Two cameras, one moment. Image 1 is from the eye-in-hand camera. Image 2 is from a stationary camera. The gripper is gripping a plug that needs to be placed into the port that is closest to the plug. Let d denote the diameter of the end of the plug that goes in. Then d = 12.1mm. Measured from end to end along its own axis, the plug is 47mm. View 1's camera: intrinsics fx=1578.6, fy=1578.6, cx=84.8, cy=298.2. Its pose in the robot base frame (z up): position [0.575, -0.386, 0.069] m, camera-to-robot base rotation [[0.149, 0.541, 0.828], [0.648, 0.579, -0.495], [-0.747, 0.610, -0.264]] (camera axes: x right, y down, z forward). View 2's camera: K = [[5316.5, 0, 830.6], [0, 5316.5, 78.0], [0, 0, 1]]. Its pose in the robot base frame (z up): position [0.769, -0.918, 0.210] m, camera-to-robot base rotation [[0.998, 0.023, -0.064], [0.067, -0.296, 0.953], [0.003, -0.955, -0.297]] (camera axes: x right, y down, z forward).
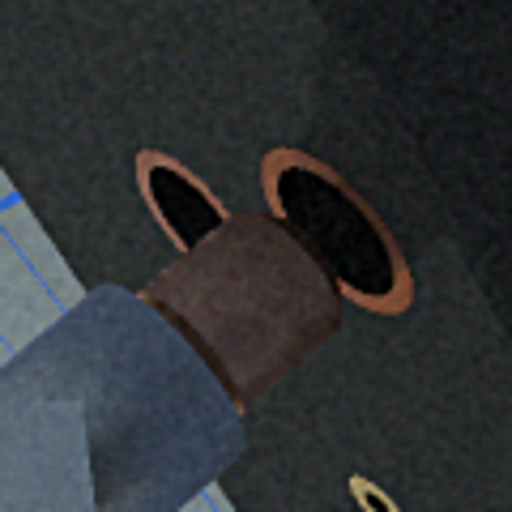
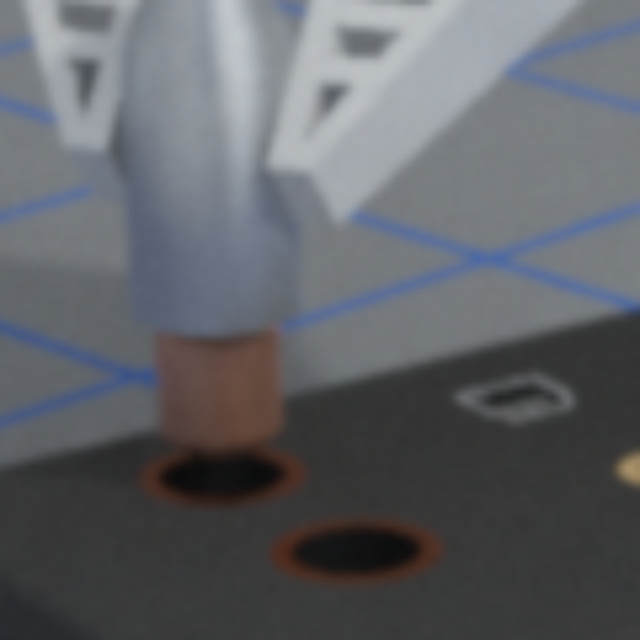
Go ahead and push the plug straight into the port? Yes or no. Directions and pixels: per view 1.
Yes. It's lined up and straight, so guide it straight in.
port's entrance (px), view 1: [334, 232]
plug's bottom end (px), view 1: [301, 258]
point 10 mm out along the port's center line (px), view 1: [242, 310]
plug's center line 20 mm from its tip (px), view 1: [109, 421]
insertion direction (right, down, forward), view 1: [0.75, -0.61, 0.26]
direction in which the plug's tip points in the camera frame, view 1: [0.75, -0.61, 0.27]
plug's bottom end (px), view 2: [221, 442]
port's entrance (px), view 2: [222, 475]
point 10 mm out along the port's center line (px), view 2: [219, 380]
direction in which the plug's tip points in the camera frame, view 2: [0.00, 0.96, 0.30]
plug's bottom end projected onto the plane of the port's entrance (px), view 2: [222, 476]
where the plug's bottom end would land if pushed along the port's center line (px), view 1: [333, 231]
